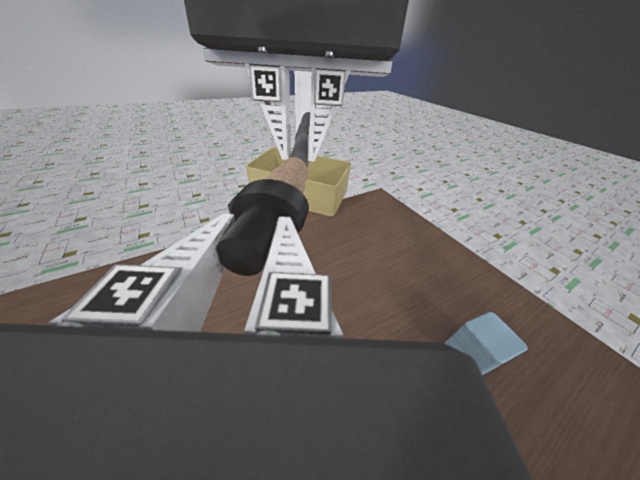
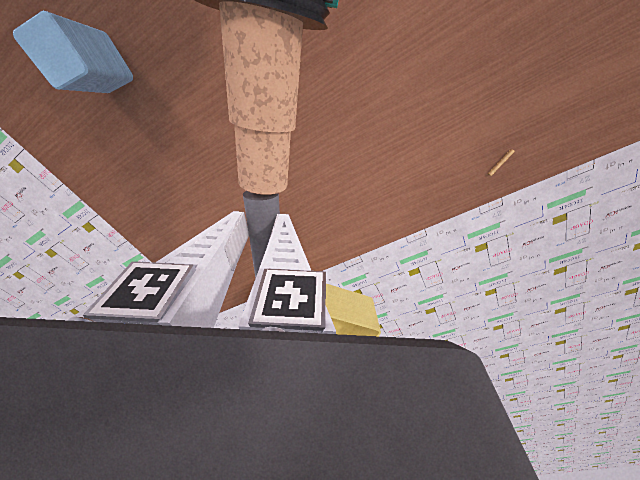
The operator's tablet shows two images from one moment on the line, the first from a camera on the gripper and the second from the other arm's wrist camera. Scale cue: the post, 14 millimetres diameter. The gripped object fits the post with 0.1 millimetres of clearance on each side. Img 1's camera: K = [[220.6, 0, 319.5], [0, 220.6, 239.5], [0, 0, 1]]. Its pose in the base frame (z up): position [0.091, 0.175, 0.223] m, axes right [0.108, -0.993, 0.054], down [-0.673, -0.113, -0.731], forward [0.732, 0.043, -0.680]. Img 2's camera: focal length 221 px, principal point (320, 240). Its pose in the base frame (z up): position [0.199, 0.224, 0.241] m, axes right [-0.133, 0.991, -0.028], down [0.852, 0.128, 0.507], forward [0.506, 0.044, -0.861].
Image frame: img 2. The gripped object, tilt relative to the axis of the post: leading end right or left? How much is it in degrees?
Left, 5°

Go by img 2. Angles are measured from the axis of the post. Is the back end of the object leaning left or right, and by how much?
Right, 5°

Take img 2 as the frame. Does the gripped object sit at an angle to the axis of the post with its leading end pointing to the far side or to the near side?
Far side

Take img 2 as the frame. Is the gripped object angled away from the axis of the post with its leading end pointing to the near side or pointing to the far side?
Far side
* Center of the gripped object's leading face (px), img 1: (294, 171)
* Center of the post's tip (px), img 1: (297, 168)
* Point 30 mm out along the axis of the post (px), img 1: (292, 190)
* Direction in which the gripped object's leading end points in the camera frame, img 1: [0.12, -0.59, 0.80]
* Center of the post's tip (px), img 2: (261, 193)
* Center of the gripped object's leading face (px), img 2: (263, 184)
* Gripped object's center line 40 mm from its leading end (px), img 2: (263, 51)
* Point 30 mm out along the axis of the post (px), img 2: (251, 105)
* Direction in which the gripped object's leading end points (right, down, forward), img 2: [-0.15, 0.79, 0.60]
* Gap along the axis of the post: 3.8 mm
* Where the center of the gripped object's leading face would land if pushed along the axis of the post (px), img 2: (264, 193)
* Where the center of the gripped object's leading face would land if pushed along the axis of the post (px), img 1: (295, 169)

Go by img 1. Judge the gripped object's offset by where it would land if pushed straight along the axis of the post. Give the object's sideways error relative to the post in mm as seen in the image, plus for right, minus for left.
-1.2 mm

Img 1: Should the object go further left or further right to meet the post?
right

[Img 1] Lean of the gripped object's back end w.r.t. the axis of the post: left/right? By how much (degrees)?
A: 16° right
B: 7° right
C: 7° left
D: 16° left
C

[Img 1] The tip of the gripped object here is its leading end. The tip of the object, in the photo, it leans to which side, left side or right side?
right
